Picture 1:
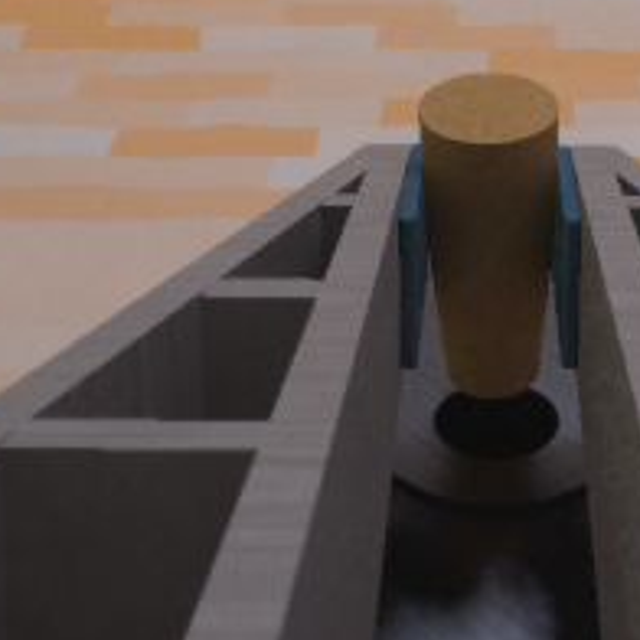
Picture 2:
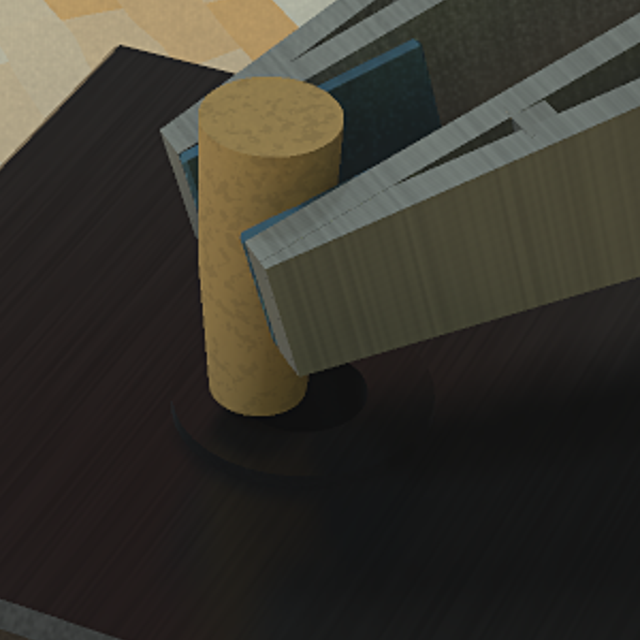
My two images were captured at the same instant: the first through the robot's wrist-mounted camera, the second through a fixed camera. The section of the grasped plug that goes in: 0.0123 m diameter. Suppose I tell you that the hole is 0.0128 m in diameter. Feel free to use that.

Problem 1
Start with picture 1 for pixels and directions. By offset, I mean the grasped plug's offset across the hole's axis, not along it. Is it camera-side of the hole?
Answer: No.
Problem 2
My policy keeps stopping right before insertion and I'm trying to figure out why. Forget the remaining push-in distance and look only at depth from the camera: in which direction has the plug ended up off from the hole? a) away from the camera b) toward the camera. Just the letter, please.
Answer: a
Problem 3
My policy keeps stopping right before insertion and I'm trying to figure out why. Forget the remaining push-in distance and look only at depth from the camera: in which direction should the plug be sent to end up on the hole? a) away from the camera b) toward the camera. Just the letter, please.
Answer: b
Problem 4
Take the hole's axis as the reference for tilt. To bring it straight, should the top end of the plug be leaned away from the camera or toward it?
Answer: Lean it 2 degrees away from the camera.
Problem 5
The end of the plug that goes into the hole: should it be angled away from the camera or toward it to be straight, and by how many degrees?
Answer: Toward the camera, 2°
